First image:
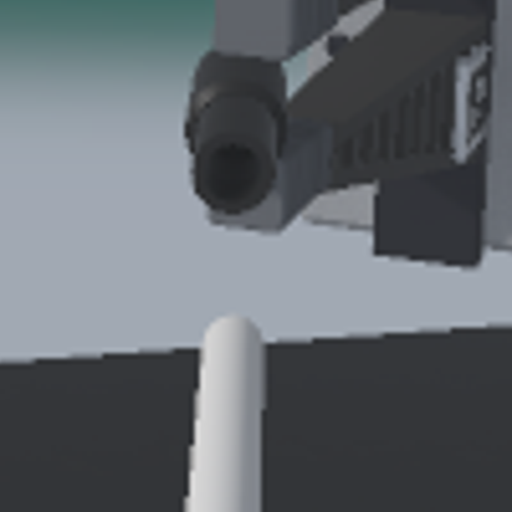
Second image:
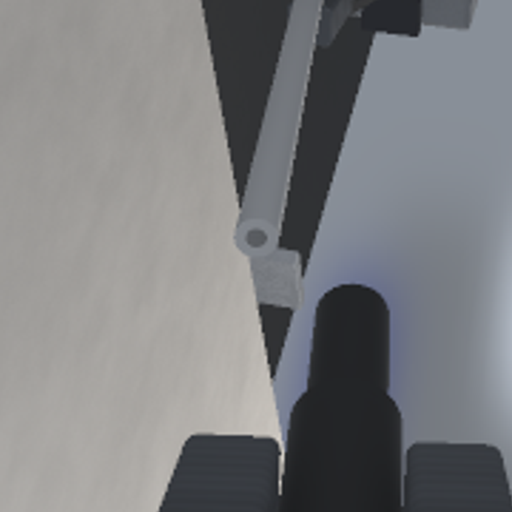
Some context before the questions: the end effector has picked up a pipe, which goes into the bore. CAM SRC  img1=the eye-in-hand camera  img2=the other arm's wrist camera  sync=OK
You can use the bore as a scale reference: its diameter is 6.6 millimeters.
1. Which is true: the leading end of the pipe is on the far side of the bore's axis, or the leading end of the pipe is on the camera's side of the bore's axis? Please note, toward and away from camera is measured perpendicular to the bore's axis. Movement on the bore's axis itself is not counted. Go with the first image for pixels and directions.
far side

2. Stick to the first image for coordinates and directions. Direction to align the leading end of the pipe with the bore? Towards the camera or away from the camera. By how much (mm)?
towards, 14.0 mm

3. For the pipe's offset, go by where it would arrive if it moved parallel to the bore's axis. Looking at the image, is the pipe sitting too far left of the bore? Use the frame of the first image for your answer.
No

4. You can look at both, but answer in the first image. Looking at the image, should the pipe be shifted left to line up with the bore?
Yes

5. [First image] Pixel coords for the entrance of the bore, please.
(233, 173)

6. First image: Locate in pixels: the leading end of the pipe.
(233, 344)

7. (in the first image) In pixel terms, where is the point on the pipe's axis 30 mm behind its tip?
(225, 483)

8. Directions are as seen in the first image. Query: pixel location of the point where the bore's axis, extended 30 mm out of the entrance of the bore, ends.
(226, 271)

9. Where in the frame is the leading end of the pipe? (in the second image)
(256, 238)

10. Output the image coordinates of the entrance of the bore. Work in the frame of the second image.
(352, 315)

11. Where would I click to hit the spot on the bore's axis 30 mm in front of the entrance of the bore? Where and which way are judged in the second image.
(360, 180)

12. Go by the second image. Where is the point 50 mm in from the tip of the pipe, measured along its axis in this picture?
(292, 72)

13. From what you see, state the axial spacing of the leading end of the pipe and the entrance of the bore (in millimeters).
13.5 mm

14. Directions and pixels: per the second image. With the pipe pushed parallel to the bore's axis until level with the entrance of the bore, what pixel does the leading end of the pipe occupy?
(241, 305)

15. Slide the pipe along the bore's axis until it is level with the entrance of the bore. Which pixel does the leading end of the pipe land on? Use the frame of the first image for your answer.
(235, 295)

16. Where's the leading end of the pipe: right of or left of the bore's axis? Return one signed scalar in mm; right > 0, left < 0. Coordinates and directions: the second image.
-14.0

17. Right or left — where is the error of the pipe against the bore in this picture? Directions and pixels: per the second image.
Left
